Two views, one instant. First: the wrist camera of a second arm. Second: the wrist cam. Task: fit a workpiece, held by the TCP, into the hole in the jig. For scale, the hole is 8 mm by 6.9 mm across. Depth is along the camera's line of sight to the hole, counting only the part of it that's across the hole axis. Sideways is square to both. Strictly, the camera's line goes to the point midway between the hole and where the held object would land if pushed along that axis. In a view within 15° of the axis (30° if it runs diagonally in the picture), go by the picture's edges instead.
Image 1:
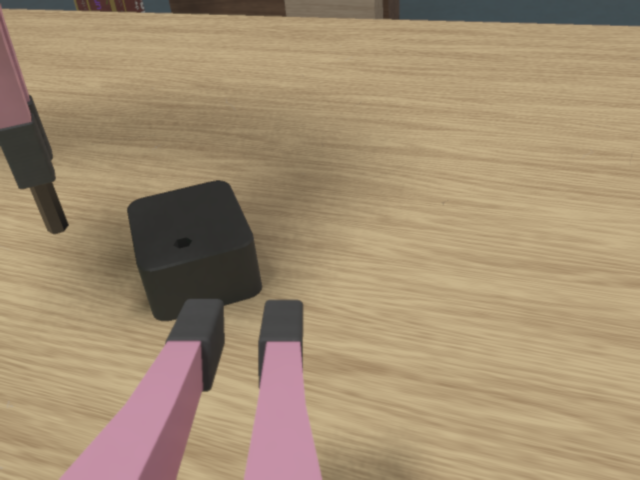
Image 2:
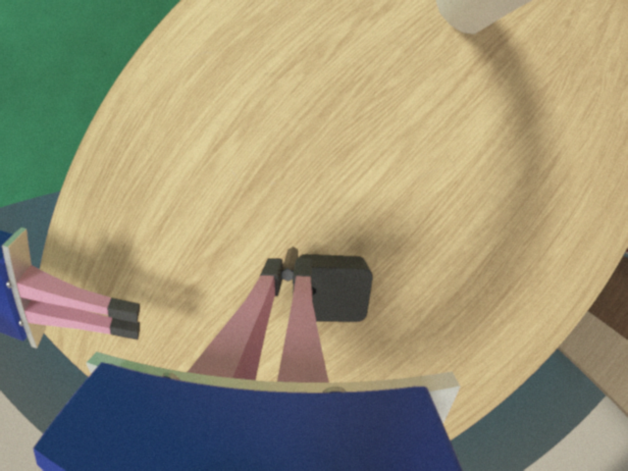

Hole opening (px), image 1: [182, 242]
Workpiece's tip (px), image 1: [58, 229]
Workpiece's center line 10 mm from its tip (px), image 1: [49, 205]
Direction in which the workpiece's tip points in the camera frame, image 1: [0.07, 0.79, 0.61]
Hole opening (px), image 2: [311, 291]
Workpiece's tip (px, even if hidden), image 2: [293, 251]
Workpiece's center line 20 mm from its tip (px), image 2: [290, 264]
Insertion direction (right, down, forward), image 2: [-0.05, -0.28, 0.96]
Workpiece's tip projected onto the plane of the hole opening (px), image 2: [295, 238]
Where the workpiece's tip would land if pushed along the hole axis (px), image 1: [82, 289]

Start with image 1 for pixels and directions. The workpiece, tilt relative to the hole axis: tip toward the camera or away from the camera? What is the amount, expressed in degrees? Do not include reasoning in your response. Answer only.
Away, 2°

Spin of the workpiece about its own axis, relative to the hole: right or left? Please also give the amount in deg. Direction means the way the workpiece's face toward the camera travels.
Right, 3°

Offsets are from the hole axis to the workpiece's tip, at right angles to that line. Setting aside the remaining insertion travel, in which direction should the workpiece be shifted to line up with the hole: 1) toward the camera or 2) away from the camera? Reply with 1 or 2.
2

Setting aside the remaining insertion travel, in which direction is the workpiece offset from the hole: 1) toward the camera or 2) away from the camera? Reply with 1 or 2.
1
